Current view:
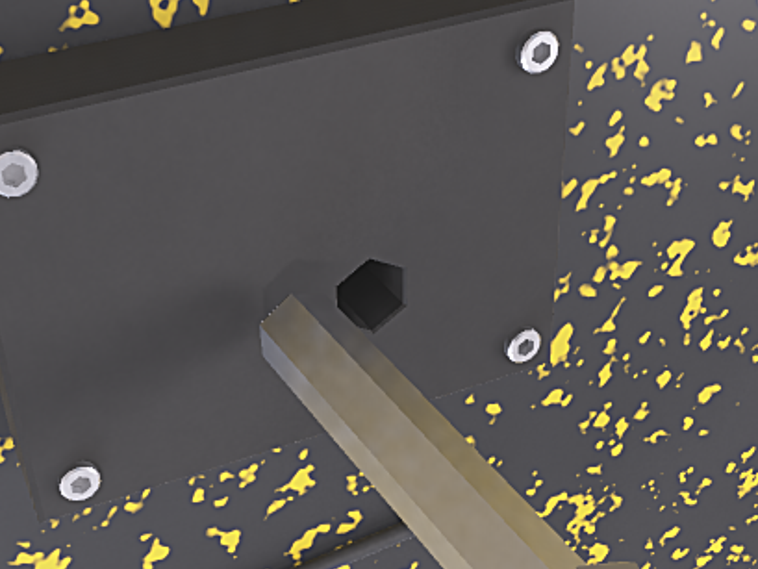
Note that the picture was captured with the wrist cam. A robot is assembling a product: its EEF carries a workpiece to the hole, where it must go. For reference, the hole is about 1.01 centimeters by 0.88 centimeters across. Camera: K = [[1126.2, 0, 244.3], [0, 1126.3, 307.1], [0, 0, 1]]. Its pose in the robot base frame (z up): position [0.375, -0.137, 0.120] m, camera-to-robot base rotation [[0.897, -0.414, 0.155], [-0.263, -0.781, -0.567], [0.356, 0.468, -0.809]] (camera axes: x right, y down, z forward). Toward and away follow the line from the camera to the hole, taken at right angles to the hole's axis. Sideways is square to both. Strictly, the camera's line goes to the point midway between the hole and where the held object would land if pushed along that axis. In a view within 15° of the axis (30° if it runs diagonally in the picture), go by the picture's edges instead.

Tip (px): [291, 322]
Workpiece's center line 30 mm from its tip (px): [459, 507]
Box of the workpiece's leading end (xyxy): [261, 294, 319, 348]
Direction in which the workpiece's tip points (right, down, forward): [-0.50, -0.57, 0.65]
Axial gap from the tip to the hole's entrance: 5.2 mm
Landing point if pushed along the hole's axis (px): [273, 300]
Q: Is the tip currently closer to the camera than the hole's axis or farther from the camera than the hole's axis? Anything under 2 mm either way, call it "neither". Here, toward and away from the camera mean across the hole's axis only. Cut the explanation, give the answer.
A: Closer
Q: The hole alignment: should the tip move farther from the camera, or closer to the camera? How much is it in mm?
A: Farther, 9.3 mm
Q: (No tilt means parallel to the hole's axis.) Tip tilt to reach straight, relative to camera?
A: 13° away from the camera.
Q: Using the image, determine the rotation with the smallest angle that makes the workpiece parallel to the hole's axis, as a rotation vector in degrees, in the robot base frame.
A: [-12, -6, 0]
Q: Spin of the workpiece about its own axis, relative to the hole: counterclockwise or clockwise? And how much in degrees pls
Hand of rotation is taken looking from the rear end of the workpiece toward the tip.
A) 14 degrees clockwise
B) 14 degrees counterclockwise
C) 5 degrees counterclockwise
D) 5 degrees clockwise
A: C
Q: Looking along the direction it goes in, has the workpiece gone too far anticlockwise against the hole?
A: Yes
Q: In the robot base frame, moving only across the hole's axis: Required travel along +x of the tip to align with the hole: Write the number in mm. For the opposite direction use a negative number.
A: +11.6
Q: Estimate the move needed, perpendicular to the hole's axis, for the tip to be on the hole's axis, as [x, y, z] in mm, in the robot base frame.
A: [11.6, -5.5, 0.0]
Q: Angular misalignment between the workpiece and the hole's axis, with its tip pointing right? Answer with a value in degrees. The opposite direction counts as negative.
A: -2
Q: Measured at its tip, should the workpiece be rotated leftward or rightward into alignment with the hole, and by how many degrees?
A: Rightward, 2°
